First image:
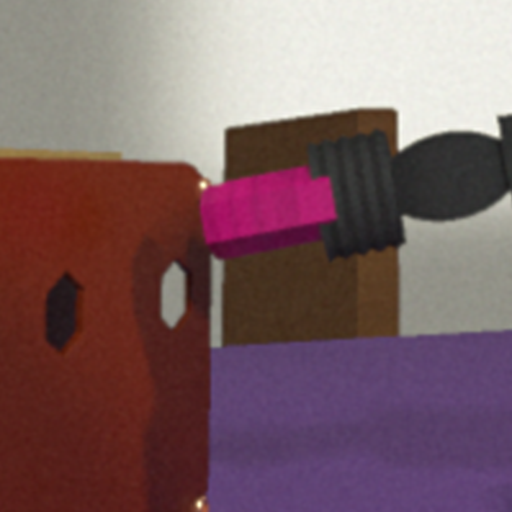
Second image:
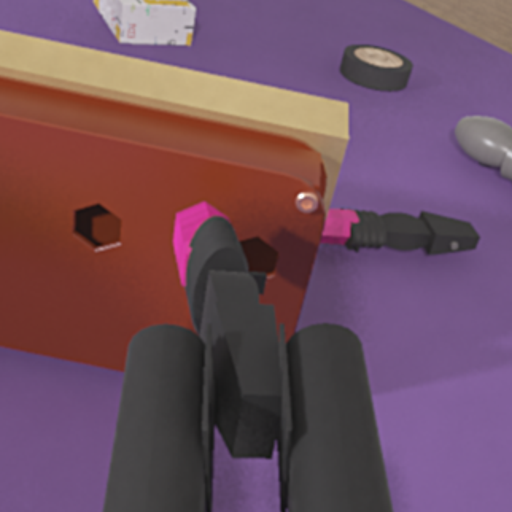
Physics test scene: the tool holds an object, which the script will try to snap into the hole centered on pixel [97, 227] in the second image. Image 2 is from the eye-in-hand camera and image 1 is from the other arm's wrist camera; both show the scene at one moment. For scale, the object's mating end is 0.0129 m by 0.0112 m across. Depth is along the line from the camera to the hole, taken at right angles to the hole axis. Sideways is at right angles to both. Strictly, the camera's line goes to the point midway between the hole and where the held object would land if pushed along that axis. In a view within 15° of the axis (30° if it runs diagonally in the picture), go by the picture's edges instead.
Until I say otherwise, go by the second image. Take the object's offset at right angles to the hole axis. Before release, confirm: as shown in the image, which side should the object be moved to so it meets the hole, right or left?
Left
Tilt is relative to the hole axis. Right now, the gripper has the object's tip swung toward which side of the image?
Left
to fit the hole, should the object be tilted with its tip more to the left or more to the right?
right
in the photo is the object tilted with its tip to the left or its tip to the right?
left
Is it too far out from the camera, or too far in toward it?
Too far in toward the camera, 18 mm.
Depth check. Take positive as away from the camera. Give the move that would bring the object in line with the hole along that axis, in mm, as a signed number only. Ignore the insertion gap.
+18
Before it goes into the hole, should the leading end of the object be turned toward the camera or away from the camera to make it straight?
toward
